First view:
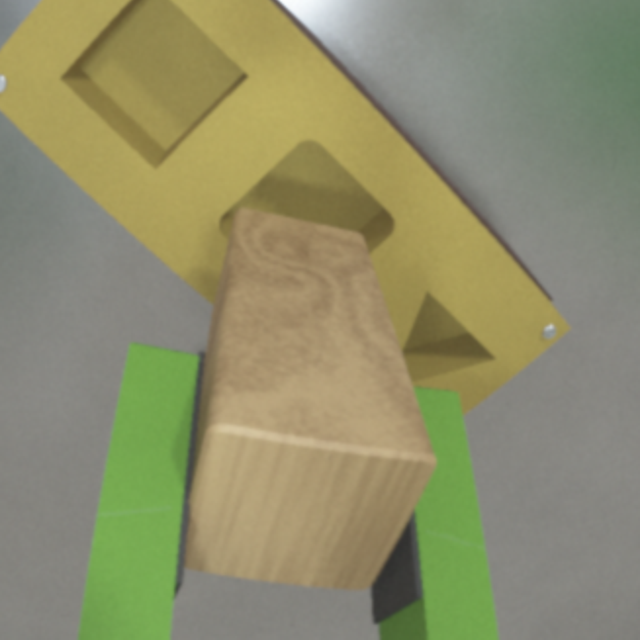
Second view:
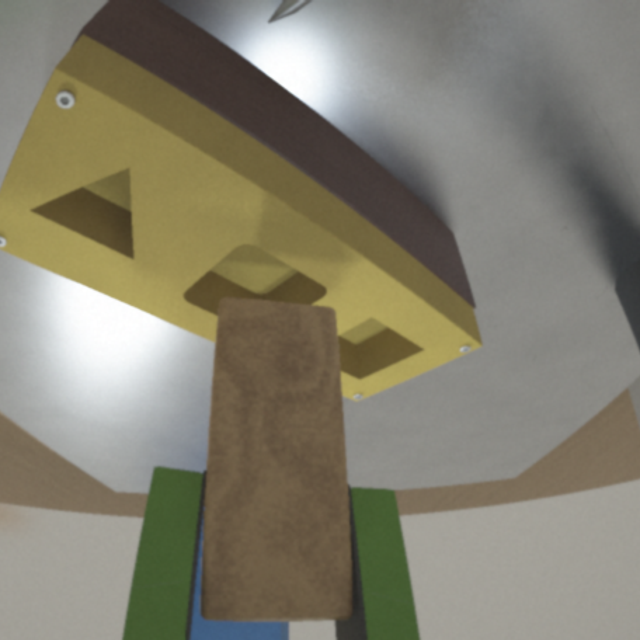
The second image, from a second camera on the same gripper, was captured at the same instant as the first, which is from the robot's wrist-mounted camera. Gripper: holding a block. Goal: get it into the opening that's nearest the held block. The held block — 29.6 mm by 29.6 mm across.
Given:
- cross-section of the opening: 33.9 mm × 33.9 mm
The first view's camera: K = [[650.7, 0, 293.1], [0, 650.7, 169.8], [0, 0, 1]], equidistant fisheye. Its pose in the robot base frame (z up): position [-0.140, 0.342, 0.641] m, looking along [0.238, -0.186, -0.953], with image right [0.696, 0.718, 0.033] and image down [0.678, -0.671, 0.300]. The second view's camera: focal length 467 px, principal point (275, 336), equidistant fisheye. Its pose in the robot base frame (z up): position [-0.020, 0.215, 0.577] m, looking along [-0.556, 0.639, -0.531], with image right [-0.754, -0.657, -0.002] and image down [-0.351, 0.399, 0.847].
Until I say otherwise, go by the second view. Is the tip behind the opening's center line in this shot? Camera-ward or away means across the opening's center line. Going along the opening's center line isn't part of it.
No

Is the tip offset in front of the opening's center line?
Yes

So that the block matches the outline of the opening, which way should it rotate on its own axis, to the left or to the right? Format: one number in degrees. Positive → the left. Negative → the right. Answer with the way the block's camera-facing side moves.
-32

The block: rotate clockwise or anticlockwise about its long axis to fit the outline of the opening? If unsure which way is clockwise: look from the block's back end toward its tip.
Clockwise

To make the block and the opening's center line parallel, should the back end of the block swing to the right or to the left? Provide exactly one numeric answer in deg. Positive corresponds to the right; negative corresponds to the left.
0

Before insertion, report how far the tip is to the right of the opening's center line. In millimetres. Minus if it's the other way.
+5.0

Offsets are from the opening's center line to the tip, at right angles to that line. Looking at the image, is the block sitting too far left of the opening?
No
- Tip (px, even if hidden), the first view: (286, 277)
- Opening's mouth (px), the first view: (307, 225)
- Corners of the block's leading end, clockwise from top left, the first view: (239, 208), (362, 235), (329, 339), (214, 316)
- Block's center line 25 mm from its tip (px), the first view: (289, 335)
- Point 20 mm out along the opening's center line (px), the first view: (312, 260)
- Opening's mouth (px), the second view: (254, 294)
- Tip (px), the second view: (270, 331)
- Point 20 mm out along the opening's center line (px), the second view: (252, 351)
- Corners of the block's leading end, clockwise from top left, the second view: (222, 296), (334, 307), (309, 360), (216, 353)
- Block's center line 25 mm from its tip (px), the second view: (270, 417)
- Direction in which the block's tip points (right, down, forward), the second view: [0.00, -0.85, 0.53]
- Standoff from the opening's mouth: 17.5 mm
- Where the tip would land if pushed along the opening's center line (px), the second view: (271, 281)
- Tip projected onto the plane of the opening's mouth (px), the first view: (284, 246)
